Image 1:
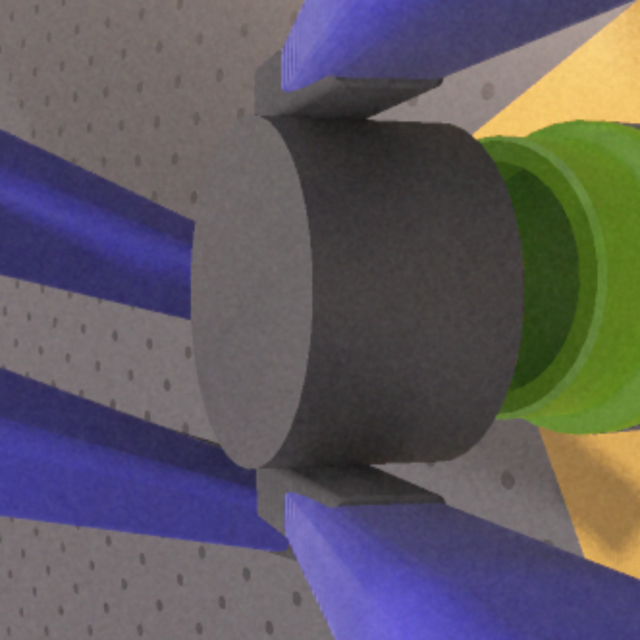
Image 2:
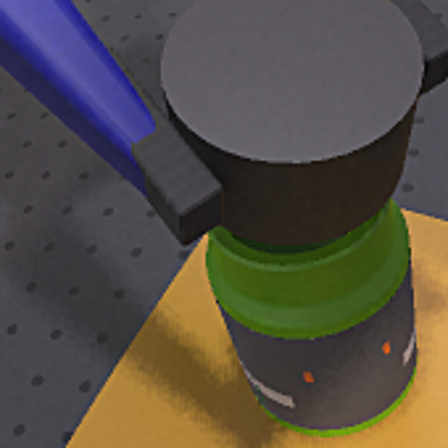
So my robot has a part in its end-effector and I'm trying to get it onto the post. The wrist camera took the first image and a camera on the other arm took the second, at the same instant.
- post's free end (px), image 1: (485,277)
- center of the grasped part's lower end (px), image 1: (430,292)
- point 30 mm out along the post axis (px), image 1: (317,277)
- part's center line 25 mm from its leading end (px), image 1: (258,292)
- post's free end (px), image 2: (295,193)
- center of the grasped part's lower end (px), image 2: (291,146)
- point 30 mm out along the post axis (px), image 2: (272,81)
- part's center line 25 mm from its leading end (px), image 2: (292,63)
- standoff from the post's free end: 11.5 mm
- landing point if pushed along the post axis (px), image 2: (299,186)
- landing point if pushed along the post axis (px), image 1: (491,292)

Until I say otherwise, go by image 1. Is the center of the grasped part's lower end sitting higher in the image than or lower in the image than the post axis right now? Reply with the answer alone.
lower

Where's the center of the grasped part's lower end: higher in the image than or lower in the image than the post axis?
lower

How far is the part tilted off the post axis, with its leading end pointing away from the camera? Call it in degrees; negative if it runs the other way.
-14.5

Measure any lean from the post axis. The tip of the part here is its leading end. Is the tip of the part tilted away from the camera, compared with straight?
No
